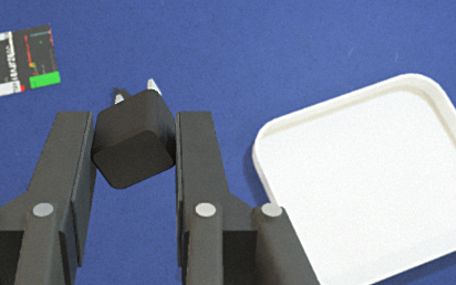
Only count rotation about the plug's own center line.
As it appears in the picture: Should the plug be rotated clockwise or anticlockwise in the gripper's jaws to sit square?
Clockwise
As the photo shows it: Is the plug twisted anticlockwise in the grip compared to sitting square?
Yes
